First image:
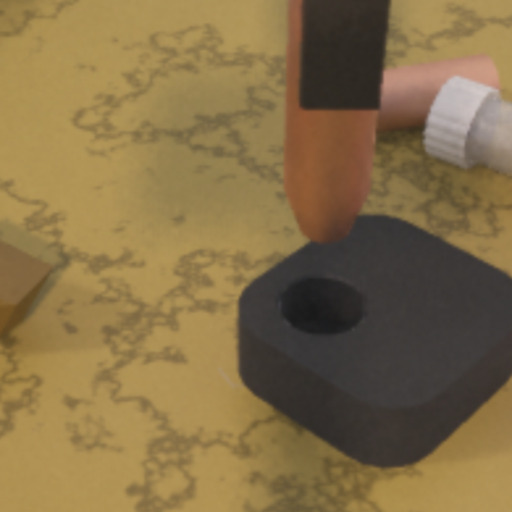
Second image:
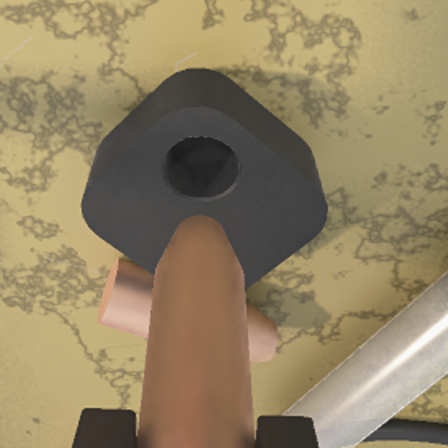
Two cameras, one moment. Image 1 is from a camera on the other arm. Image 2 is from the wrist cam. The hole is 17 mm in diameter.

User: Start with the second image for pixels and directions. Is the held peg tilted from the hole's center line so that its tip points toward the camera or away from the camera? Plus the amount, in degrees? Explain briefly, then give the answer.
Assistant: If it were straight, the held peg would be seen about 46° from end-on
It's seen about 46° from end-on
Its back end leans 46 - 46 = 0°
So: 0°
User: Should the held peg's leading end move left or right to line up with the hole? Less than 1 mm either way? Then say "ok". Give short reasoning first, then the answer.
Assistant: Tip at [200, 234], hole at [201, 169]
Gap along the axis ≈ 18.4 mm
Pushed straight in, it lands at [201, 167]
Its miss has a component of 0.2 px right
Scale that way ≈ 4.49 px/mm
Offset = 0.2 / 4.49 = 0.0 mm
So: ok
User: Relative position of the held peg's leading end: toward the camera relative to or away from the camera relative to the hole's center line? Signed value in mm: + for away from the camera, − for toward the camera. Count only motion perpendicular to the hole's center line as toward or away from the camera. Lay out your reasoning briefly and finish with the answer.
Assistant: The second image: tip at [200, 234], hole at [201, 169]
The first image: tip at [324, 227], hole at [322, 303]
Let g be the gap along the axis, d the offset away from the second image's camera, and s the offset to the right in the second image
s ≈ 0.1 mm
In the second image it looks 11.6 mm out along the axis: 0.65 g + 0.76 d = 11.6
In the first image it looks -0.5 mm across the axis (right is positive): 1.0 d - 0.07 s = -0.5
Solving: g = 18.4 mm, d = -0.5 mm
So: -0.5
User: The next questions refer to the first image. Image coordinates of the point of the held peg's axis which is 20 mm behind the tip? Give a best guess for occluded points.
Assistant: [329, 133]
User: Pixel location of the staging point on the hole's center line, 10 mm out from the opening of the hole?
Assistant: [324, 263]
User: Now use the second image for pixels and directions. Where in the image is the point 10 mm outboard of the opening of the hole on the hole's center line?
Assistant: [200, 203]
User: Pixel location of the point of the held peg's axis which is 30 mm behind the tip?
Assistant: [196, 410]
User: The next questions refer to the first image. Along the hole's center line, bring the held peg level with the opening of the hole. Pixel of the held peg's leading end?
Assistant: [320, 303]
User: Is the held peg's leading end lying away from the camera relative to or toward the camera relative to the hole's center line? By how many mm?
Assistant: 0.0 mm
